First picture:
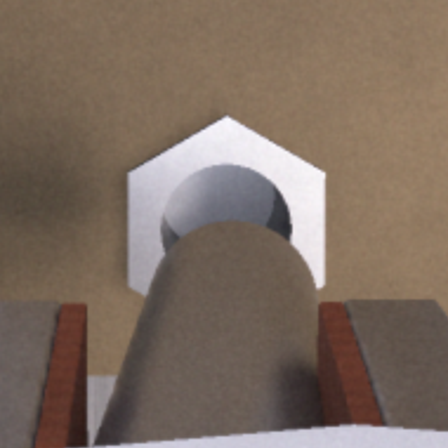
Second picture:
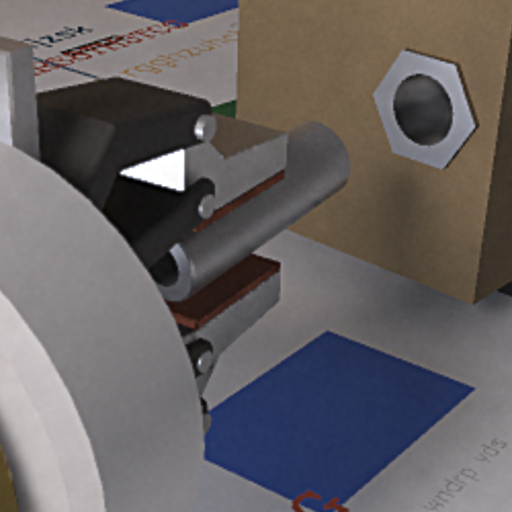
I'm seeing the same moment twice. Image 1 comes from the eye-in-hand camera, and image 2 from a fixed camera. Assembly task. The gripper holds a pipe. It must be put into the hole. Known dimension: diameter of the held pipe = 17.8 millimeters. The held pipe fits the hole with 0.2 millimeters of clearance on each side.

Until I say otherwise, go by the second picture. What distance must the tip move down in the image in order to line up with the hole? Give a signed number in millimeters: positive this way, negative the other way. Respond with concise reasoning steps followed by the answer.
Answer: Tip at (317, 157), hole at (422, 110)
Gap along the axis ≈ 41.2 mm
Pushed straight in, it lands at (421, 115)
Its miss has a component of 3.6 px down in the image
Scale that way ≈ 4.05 px/mm
Offset = 3.6 / 4.05 = 0.9 mm
So: -0.9
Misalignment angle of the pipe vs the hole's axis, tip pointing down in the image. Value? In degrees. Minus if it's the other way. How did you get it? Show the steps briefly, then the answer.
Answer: Tip at (317, 157)
50 mm back along its center line: (178, 251)
If it were straight, that would be at (162, 222)
The difference has a component of 32.5 px down in the image
At about 5.0 px/mm, that's 32.5 / 5.0 = 6.5 mm
Its rear end leans asin(6.5 / 50) = 7° that way, so its tip points up in the image
So: -7
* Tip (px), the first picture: (233, 303)
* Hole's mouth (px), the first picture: (226, 229)
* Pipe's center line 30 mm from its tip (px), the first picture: (215, 424)
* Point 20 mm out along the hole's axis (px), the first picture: (234, 261)
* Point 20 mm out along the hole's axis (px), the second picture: (375, 130)
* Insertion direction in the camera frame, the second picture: [0.63, -0.38, 0.68]
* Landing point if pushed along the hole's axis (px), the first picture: (216, 226)
